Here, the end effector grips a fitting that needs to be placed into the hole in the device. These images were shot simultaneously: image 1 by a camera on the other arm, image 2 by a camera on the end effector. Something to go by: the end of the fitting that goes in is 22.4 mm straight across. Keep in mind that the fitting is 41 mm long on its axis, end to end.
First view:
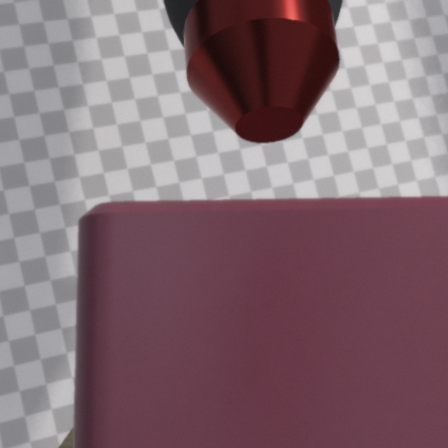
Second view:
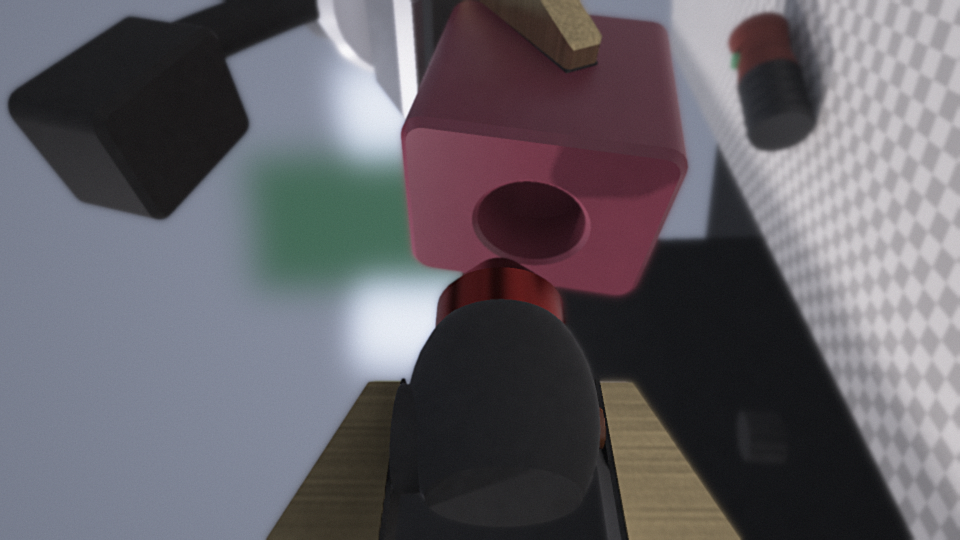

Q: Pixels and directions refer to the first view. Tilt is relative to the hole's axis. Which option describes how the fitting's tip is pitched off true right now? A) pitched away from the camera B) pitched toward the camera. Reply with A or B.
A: B
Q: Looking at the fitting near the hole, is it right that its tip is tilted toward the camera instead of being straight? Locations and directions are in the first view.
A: Yes
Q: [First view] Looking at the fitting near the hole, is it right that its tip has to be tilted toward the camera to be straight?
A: No
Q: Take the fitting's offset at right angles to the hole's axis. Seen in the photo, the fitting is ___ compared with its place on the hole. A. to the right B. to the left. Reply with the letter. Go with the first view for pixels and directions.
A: B
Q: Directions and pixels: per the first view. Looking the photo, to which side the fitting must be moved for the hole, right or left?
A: Right
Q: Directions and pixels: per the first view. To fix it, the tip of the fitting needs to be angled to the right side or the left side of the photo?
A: It needs to be angled to the left side.
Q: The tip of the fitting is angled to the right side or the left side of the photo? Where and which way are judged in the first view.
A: It is angled to the right side.
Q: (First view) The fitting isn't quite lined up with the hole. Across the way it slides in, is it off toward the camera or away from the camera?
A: toward
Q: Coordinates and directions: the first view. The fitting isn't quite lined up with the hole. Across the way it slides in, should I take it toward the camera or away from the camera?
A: away
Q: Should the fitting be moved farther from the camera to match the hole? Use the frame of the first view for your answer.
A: Yes
